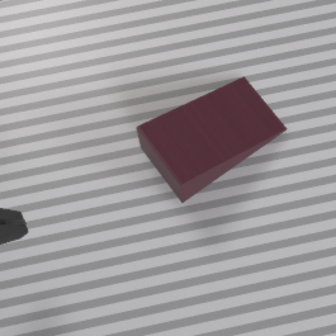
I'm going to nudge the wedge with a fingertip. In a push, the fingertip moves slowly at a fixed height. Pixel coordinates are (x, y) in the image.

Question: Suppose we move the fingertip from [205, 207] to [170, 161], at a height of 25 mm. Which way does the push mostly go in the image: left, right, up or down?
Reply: up

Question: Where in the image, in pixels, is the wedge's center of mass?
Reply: [198, 142]

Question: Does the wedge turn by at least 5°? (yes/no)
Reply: yes
